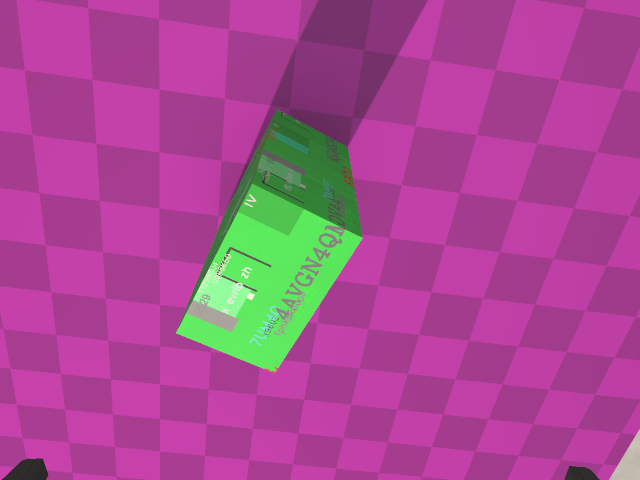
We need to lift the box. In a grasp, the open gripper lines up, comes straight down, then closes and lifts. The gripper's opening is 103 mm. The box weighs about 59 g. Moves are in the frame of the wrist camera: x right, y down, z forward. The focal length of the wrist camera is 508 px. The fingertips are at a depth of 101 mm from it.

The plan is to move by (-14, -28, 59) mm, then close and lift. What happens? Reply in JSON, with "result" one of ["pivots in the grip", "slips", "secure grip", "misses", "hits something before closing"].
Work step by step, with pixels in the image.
Open fingertips: (103, 293) and (431, 299)
Their height above the table: 106 mm
Way in: clear.
Between the pads: nothing. They close 9 mm short of it.
Answer: {"result": "misses"}

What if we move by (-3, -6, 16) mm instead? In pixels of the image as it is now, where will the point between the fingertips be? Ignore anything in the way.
(296, 412)
